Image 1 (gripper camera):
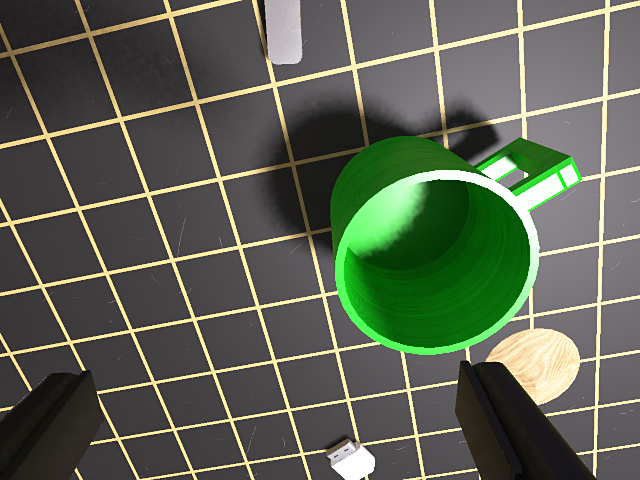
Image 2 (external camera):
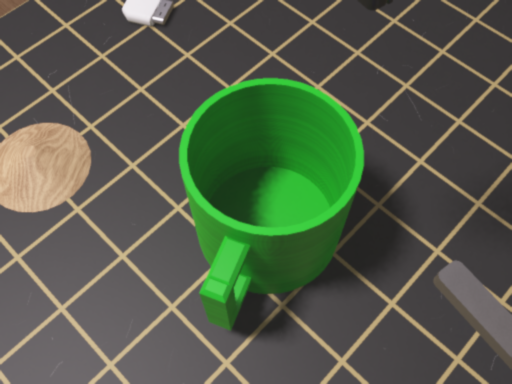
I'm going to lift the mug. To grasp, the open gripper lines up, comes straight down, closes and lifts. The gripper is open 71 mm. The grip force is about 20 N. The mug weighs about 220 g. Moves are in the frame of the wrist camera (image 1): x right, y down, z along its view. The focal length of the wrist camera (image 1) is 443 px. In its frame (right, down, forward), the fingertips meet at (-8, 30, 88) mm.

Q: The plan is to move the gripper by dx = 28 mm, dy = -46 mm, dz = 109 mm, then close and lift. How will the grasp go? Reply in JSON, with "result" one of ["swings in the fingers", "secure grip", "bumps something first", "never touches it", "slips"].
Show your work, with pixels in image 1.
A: Open fingertips: (283, 206) and (443, 201)
Their height above the table: 60 mm
Way in: clear.
The fingers overlap it by 23 mm from their tips.
Width at the pads: 12 mm
Once gripped, the pads press on it about 10° from head-on.
Weight: about 220 g
Center of mass: (422, 222), 43 mm horizontally from the middle of where it's gripped
The pads can hold that.
Answer: {"result": "secure grip"}
